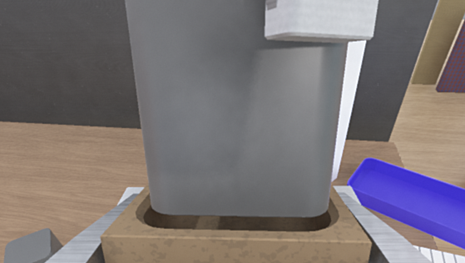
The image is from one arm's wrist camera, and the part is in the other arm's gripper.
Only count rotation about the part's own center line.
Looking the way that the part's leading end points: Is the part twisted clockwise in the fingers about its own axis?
Yes
